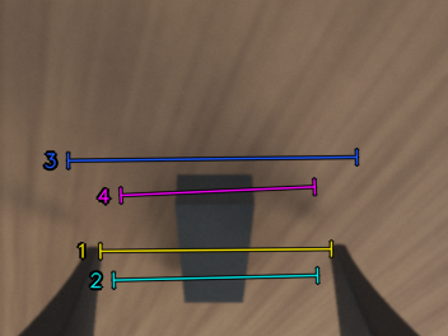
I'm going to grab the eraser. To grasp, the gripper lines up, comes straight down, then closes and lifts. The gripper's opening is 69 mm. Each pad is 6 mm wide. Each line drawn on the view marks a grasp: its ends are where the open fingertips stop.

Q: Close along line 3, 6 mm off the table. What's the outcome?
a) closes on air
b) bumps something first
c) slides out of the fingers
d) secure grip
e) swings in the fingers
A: a
